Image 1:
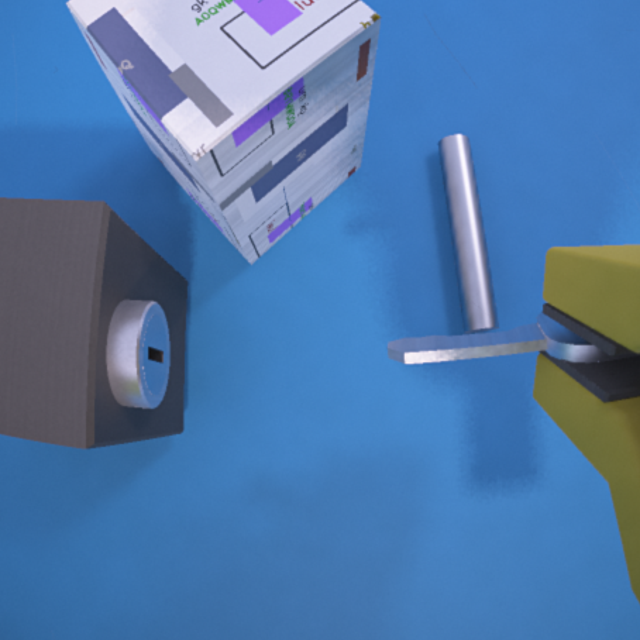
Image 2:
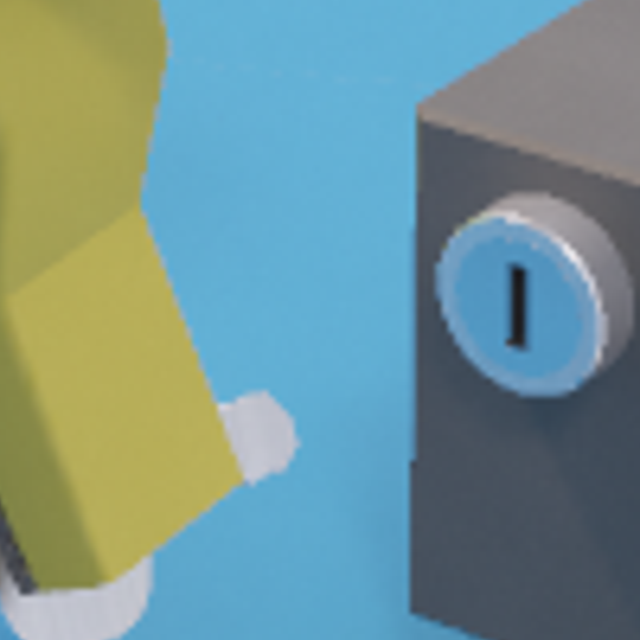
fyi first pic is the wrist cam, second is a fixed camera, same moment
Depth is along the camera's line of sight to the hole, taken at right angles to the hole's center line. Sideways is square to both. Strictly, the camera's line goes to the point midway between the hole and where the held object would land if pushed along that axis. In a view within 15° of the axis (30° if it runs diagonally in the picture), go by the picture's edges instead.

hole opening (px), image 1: (155, 355)
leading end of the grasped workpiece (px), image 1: (388, 350)
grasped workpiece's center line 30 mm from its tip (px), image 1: (562, 332)
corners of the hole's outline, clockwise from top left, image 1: (148, 345), (163, 351), (162, 363), (147, 359)
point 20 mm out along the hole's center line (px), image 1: (263, 360)
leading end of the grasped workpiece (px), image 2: (285, 432)
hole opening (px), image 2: (518, 307)
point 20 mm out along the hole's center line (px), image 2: (405, 384)
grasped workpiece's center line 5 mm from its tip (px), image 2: (255, 444)
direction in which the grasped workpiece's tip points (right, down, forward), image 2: [0.58, -0.17, 0.80]
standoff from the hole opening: 42 mm
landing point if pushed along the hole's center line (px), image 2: (530, 267)
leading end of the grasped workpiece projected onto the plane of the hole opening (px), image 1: (148, 345)
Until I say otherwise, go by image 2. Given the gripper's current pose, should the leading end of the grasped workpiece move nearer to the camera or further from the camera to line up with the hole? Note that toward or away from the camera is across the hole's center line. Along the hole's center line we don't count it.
further
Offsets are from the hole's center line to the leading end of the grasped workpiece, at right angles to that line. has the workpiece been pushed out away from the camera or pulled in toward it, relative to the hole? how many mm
pulled in toward the camera, 4 mm
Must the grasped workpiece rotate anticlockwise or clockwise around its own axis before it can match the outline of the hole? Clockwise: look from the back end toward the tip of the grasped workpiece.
clockwise
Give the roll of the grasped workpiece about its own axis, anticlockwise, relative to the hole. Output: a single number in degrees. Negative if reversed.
25
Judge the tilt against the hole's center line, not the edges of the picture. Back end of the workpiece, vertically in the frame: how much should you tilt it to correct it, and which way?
8°, down
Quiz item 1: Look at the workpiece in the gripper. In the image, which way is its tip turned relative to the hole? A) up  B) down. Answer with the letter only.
B
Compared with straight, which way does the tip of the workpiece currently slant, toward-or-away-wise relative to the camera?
Away from the camera
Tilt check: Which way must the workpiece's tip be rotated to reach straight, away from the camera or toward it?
The tip must be rotated 9° toward the camera.
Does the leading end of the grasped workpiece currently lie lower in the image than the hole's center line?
no
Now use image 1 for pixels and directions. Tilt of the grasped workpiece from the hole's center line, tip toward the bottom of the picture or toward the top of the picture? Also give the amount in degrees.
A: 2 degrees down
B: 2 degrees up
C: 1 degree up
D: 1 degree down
A
